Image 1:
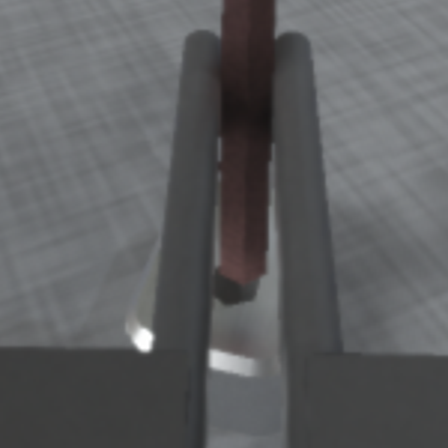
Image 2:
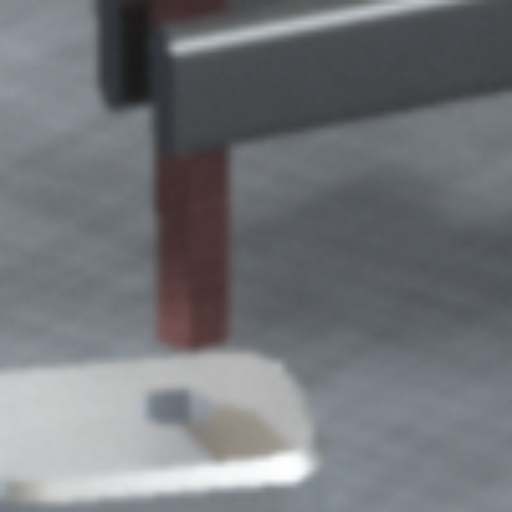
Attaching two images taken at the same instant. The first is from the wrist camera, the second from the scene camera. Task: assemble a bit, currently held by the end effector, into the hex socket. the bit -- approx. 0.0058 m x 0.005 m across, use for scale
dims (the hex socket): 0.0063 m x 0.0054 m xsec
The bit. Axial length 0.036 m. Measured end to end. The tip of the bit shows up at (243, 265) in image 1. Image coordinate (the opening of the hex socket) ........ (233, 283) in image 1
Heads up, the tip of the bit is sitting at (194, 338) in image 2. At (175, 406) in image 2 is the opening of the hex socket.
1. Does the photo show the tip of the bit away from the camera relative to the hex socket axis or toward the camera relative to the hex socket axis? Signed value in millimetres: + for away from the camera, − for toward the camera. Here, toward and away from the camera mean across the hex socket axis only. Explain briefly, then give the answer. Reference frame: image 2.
Image 2: lower end at (194, 338), hex socket at (175, 406)
Image 1: lower end at (243, 265), hex socket at (233, 283)
Let g be the gap along the axis, d the offset away from image 2's camera, and s the offset to the right in image 2
s ≈ 1.3 mm
In image 2 it looks 4.8 mm out along the axis: 0.89 g + 0.45 d = 4.8
In image 1 it looks 1.0 mm across the axis (right is positive): 0.9 d - 0.43 s = 1.0
Solving: g = 4.5 mm, d = 1.7 mm
=> +1.7

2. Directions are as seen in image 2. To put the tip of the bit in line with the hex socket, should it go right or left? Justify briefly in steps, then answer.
Lower end at (194, 338), hex socket at (175, 406)
Gap along the axis ≈ 4.5 mm
Pushed straight in, it lands at (194, 395)
Its miss has a component of 18.8 px right
Scale that way ≈ 14.25 px/mm
Offset = 18.8 / 14.25 = 1.3 mm
=> left

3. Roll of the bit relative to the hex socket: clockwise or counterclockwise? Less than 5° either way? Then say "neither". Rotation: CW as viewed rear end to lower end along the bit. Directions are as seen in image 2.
counterclockwise

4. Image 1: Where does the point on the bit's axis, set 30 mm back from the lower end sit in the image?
(248, 18)

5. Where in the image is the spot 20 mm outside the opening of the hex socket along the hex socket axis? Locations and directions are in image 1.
(234, 132)

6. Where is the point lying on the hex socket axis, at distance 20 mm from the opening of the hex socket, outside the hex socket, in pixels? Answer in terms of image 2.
(173, 147)

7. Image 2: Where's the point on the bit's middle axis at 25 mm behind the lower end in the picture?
(190, 8)

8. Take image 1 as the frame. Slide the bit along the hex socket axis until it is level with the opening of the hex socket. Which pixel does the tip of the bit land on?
(242, 298)

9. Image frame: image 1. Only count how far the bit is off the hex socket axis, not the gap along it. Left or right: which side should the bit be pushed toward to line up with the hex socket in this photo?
left

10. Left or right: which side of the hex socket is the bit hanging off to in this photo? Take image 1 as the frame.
right
